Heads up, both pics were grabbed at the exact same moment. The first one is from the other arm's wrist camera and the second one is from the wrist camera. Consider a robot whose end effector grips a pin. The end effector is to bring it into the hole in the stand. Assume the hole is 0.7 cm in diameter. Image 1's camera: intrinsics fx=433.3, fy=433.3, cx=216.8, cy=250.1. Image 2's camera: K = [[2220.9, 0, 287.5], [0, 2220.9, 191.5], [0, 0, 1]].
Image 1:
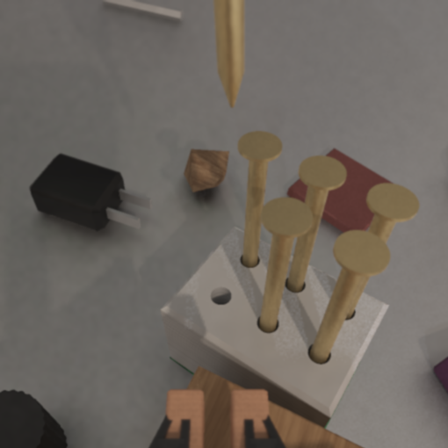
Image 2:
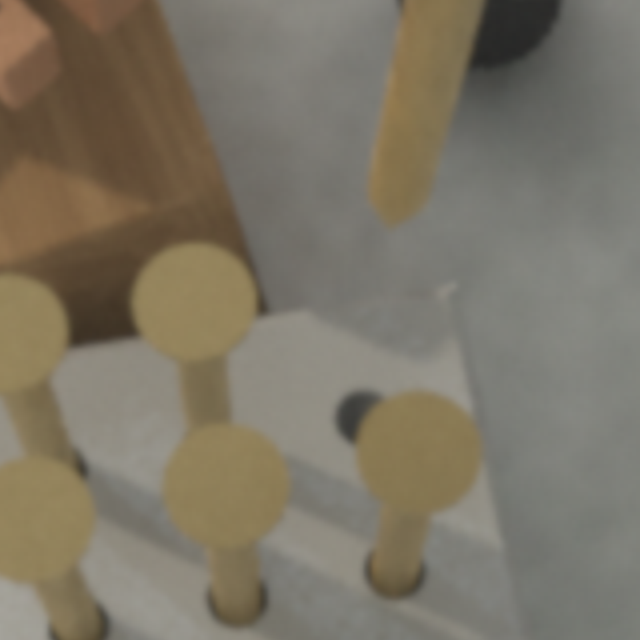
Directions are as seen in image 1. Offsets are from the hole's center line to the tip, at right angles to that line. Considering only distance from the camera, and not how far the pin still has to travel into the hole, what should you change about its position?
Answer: Move it closer to the camera
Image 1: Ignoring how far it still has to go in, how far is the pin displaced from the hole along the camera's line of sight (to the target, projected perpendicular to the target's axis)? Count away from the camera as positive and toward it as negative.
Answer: +2.2 mm
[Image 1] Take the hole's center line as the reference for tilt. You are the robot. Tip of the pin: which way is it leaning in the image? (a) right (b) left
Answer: a
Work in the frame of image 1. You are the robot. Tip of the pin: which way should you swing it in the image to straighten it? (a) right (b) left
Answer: b
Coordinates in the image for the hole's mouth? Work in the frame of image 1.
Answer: [221, 295]
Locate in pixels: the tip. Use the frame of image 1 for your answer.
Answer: [232, 106]
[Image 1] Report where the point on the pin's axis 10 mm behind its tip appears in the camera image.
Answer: [230, 59]
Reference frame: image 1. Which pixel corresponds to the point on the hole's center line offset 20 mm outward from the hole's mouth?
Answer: [221, 259]
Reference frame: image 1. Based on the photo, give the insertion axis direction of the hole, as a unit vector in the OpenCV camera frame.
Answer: [0.01, 0.62, 0.79]
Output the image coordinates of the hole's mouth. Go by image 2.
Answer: [364, 418]
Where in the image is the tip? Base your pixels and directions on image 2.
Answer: [390, 225]
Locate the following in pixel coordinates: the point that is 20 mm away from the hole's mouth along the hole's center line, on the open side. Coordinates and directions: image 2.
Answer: [370, 366]
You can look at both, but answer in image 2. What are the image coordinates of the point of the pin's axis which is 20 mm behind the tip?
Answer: [413, 128]
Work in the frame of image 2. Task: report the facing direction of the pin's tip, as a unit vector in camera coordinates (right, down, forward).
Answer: [-0.05, 0.39, 0.92]
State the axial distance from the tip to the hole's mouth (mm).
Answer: 70.2
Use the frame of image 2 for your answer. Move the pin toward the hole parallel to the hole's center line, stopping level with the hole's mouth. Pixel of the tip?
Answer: [364, 445]
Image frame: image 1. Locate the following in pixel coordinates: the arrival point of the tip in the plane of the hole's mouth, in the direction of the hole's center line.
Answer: [228, 290]
